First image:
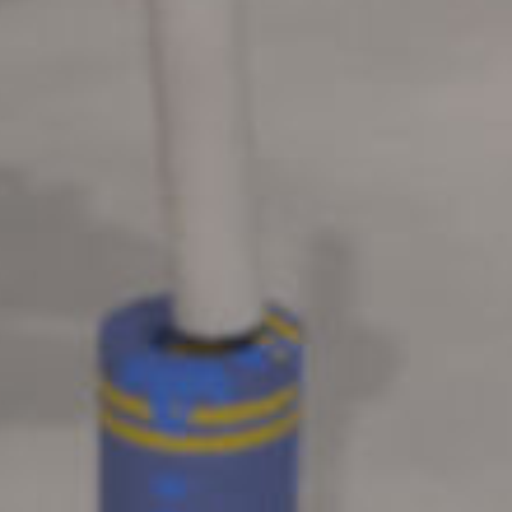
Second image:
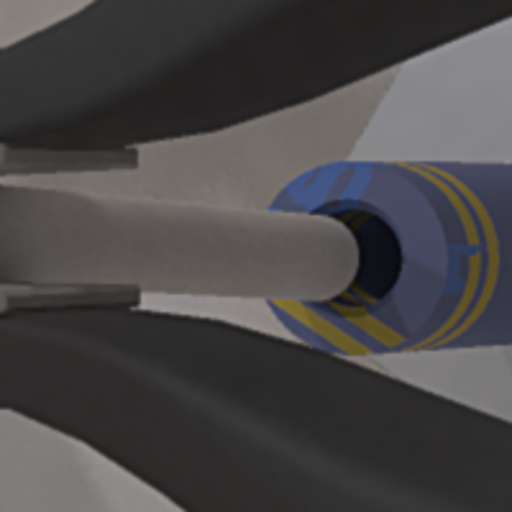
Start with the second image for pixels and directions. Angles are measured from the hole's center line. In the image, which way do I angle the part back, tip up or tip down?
Tip up

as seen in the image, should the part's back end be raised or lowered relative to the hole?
it should be lowered.

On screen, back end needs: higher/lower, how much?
Lower, 3.4°

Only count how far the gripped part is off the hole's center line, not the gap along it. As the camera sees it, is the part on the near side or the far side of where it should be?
the far side

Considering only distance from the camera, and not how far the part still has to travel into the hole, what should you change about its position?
Move it closer to the camera

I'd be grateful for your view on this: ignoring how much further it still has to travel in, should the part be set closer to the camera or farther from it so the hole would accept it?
closer

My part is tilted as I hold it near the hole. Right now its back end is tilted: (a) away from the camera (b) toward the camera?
b

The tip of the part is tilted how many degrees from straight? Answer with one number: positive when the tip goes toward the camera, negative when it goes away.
-4.0°

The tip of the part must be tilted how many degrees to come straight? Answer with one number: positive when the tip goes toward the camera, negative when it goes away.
+4.0°
